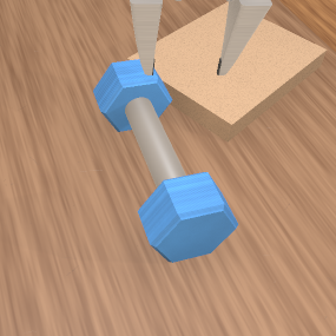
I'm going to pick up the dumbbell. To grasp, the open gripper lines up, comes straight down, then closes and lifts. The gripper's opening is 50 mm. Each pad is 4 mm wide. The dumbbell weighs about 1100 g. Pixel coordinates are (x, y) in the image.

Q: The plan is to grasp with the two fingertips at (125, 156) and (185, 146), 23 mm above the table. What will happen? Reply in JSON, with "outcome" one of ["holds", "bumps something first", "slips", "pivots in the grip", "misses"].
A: {"outcome": "holds"}
